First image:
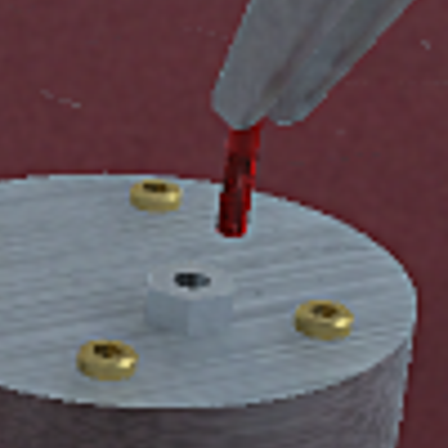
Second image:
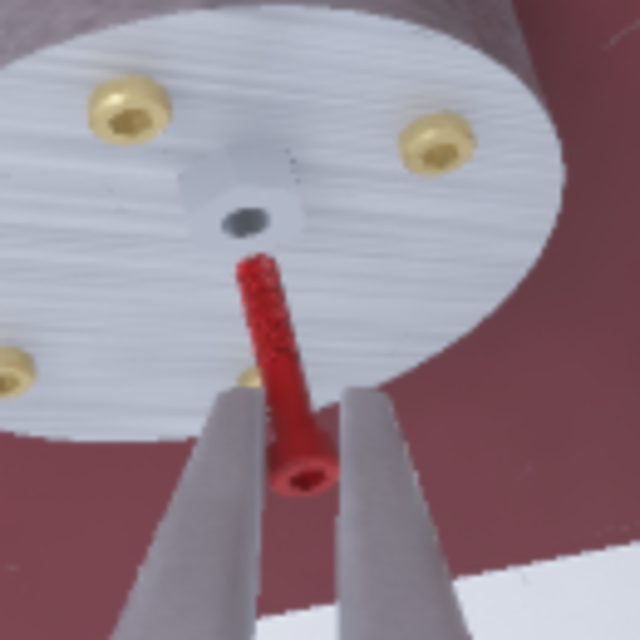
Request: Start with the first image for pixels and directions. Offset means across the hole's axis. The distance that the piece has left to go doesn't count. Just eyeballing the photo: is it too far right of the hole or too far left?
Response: It's too far right.

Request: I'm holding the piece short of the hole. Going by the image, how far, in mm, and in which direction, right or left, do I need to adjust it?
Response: 3.3 mm, left

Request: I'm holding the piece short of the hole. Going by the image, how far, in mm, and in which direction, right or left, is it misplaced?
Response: 3.3 mm, right

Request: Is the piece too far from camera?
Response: No

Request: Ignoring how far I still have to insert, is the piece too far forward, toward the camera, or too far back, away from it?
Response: It's too far forward.

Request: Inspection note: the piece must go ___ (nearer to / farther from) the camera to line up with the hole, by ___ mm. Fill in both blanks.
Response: Farther from, 1.9 mm
